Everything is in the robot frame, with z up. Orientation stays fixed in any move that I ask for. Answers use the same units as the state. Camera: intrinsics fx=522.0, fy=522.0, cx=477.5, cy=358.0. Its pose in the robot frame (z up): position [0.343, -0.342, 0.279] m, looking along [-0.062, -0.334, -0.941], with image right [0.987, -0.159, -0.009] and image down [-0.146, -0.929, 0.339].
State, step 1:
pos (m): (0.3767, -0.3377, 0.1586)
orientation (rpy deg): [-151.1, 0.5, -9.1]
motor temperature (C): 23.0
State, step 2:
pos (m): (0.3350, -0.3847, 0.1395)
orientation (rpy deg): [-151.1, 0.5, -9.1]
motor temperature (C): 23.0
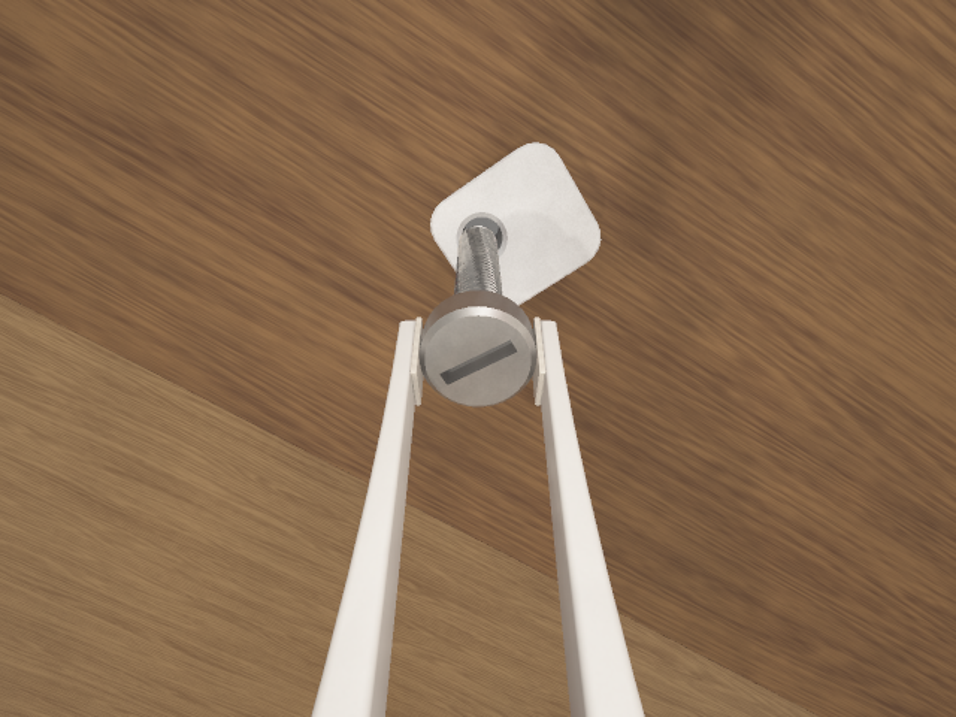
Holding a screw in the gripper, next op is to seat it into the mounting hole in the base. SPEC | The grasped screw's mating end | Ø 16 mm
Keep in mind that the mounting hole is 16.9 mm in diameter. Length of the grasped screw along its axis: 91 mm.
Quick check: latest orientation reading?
[-151.1, 0.5, -9.1]

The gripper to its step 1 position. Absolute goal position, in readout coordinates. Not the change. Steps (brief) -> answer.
Now at (0.3350, -0.3847, 0.1395)
Move by (0.0417, 0.0470, 0.0191)
x: 0.3350 + 0.0417 = 0.3767
y: -0.3847 + 0.0470 = -0.3377
z: 0.1395 + 0.0191 = 0.1586
=> (0.3767, -0.3377, 0.1586)

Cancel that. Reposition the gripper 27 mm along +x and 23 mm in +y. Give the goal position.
(0.3620, -0.3617, 0.1395)
